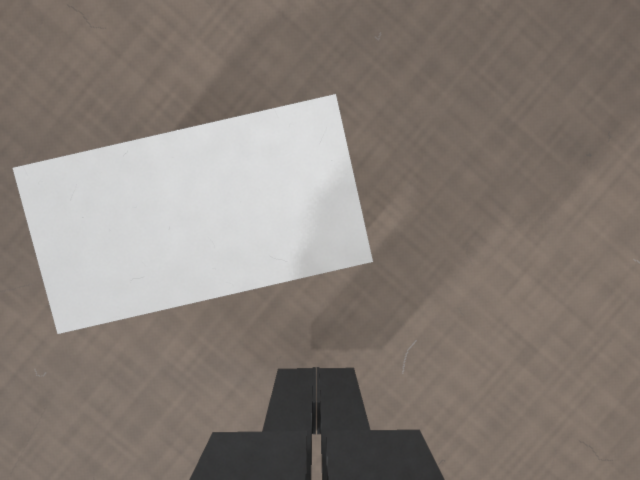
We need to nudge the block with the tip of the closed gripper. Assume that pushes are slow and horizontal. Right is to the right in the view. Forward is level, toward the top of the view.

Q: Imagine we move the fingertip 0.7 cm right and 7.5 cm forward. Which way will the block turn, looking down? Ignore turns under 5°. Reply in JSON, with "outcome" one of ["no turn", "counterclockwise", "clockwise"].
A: {"outcome": "counterclockwise"}

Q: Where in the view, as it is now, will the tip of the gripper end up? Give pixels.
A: (334, 189)

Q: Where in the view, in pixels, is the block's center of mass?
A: (222, 216)

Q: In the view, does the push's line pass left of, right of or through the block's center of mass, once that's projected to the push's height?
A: Right of it

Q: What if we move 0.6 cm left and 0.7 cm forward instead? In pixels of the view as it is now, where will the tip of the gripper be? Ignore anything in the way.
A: (301, 364)
